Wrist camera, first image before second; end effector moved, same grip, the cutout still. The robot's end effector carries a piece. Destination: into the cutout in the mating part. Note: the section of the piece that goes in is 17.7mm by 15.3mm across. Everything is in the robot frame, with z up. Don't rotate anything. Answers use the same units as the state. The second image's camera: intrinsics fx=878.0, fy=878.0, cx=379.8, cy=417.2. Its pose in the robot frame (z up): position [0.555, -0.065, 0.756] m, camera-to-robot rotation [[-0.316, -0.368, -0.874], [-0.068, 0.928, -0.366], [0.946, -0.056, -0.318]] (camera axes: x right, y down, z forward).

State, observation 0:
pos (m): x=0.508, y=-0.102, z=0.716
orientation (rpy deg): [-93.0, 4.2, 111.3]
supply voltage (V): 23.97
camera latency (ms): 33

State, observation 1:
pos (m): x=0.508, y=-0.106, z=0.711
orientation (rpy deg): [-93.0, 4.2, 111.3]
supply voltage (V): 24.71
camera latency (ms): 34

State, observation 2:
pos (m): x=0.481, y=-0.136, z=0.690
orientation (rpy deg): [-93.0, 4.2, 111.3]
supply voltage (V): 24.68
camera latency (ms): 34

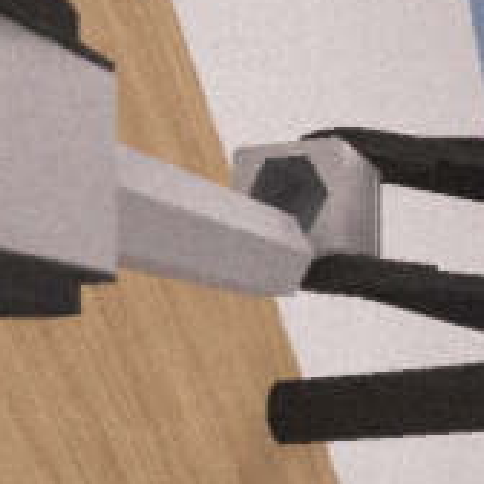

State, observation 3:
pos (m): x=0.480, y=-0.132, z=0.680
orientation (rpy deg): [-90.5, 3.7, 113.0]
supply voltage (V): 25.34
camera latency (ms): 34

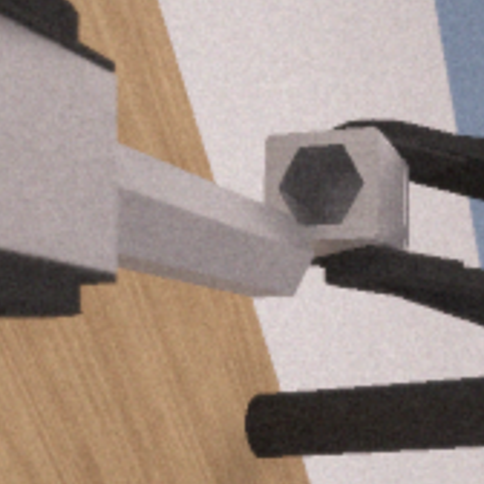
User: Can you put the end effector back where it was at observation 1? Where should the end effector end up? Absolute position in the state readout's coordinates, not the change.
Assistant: x=0.508, y=-0.106, z=0.711
